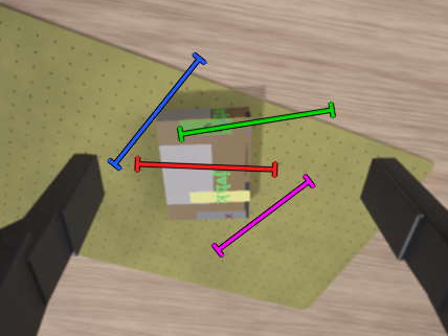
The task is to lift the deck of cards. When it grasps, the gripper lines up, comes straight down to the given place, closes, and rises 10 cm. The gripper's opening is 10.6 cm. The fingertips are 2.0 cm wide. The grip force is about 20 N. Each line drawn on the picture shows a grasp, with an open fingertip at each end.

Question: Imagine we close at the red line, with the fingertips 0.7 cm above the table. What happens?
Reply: It's held firmly, and lifts cleanly.
